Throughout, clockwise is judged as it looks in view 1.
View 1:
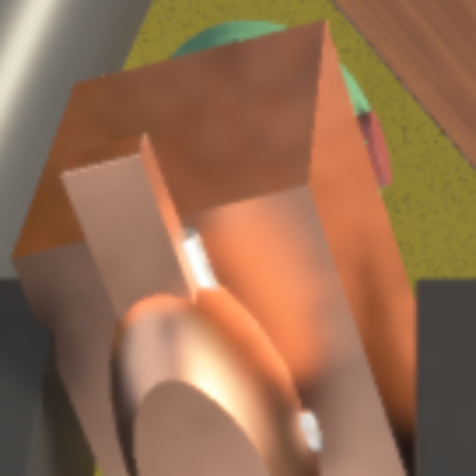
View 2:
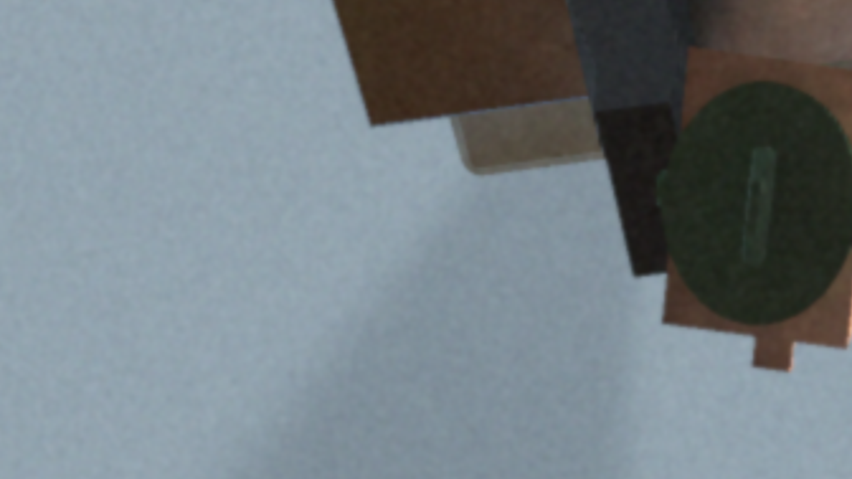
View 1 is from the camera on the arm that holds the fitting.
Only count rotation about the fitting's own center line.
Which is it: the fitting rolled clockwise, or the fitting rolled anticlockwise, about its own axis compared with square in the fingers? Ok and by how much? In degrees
15° anticlockwise
